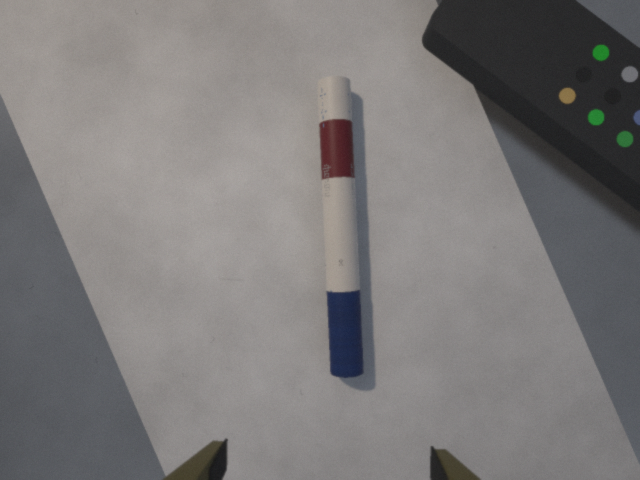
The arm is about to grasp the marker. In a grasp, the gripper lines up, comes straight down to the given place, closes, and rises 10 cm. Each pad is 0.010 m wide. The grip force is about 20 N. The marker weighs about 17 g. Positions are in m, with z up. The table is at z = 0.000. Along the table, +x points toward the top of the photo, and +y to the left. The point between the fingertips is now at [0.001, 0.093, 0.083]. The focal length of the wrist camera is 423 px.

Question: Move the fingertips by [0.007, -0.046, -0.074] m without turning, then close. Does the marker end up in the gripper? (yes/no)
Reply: no

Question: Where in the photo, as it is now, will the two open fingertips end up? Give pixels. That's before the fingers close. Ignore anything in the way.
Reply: [361, 362] and [492, 366]

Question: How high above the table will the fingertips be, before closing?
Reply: 0.009 m
